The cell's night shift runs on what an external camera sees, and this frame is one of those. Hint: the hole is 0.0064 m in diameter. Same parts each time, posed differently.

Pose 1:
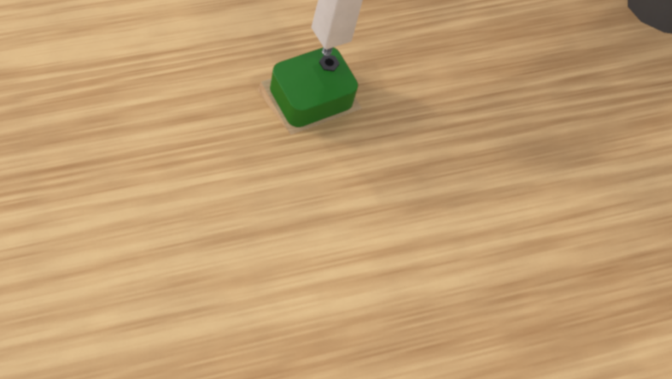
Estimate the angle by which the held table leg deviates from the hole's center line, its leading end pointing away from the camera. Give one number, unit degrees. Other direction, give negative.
-4
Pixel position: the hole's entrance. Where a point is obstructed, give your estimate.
[329, 62]
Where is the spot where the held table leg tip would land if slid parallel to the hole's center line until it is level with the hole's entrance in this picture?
[324, 62]
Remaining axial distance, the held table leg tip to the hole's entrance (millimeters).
11 mm

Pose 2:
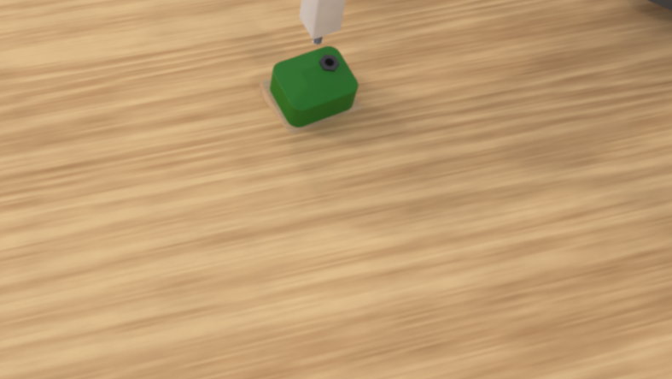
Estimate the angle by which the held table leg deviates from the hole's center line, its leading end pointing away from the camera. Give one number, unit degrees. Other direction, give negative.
-1
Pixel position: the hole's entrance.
[329, 62]
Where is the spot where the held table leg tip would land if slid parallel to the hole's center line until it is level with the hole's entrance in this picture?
[312, 63]
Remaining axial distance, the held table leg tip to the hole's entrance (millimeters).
24 mm

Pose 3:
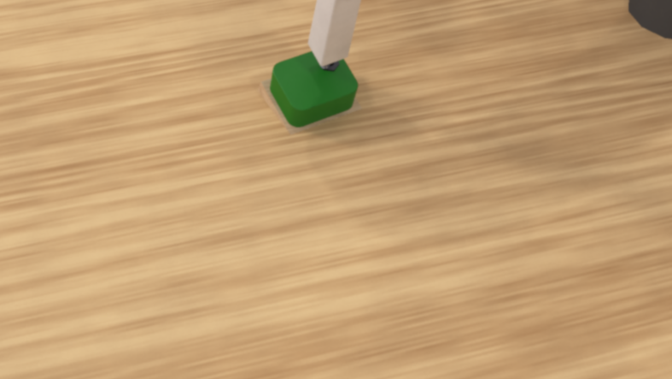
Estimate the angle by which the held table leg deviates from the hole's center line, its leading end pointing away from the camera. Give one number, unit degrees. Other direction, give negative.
3
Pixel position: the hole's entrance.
[329, 62]
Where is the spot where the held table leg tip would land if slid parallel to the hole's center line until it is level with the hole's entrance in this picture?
[324, 65]
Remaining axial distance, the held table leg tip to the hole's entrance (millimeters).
1 mm
